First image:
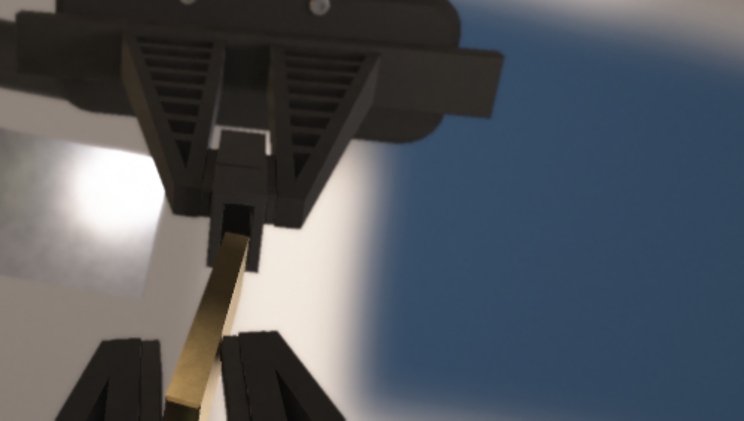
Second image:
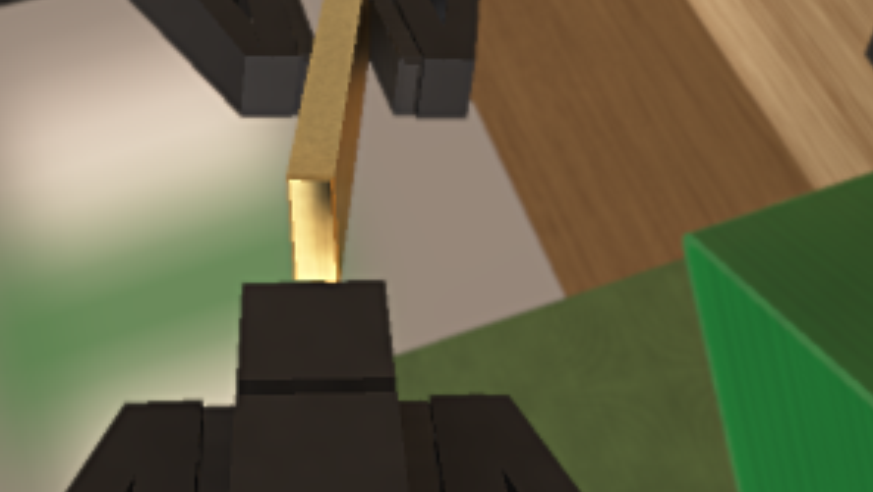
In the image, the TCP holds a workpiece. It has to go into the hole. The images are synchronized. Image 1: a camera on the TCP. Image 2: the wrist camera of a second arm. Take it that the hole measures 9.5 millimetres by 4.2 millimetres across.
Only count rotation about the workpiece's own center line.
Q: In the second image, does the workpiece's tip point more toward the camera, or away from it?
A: Toward

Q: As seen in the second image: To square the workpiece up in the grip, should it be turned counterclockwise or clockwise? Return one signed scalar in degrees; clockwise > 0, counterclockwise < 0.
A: +9

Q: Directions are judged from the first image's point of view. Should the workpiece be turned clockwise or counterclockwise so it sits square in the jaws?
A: Counterclockwise

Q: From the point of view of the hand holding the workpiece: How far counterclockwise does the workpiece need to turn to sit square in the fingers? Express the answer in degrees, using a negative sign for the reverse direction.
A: +9

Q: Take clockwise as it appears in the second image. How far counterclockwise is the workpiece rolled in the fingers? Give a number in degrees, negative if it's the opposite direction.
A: +9
